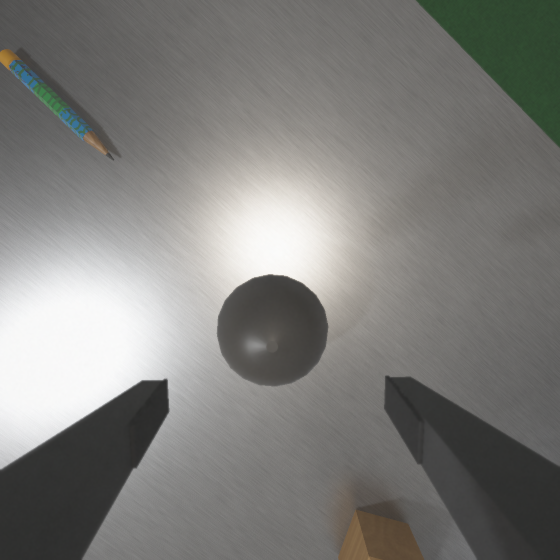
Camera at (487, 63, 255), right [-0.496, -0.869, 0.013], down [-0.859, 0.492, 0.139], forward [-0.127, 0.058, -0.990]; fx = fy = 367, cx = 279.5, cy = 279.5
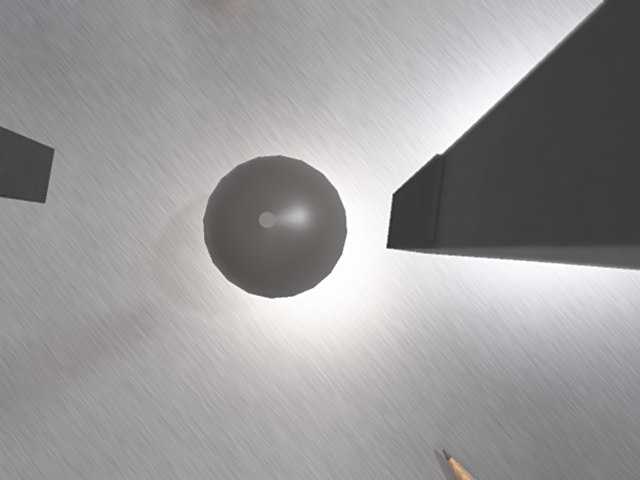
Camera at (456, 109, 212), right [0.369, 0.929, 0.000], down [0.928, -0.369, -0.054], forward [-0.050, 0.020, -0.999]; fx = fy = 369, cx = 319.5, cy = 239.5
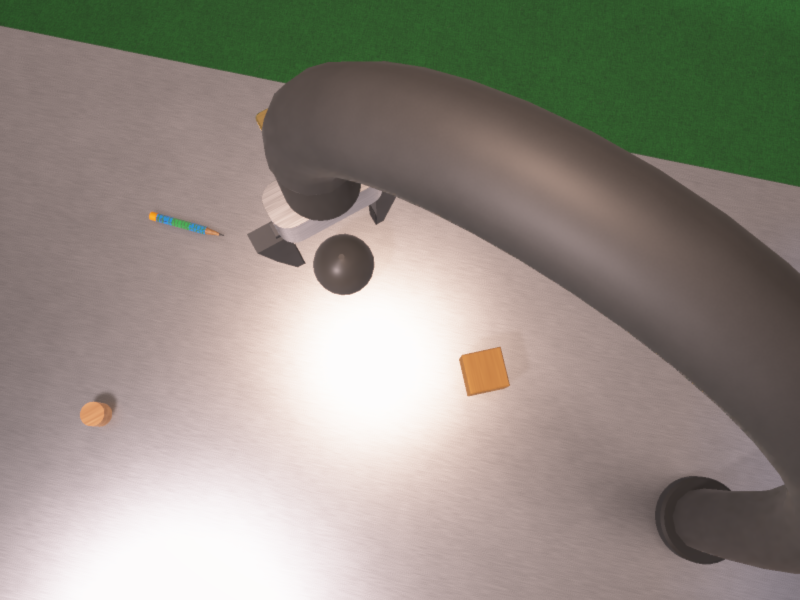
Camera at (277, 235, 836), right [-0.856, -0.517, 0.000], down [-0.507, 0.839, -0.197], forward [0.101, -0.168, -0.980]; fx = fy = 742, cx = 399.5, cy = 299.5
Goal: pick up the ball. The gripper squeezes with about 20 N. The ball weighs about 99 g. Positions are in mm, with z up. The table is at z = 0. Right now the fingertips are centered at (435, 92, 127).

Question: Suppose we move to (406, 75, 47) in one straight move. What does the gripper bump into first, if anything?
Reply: The ball

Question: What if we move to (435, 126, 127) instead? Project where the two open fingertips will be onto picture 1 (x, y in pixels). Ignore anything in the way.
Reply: (90, 438) and (303, 435)

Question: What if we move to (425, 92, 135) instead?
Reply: (177, 427) and (403, 424)

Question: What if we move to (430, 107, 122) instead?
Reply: (147, 415) and (352, 412)

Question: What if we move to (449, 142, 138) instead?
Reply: (11, 444) and (244, 441)

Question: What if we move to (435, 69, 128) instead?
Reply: (222, 365) and (440, 363)

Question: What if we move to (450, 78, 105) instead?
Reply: (193, 323) and (381, 321)

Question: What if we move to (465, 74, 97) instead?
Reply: (186, 285) and (367, 284)

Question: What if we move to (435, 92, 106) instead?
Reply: (183, 372) and (369, 369)
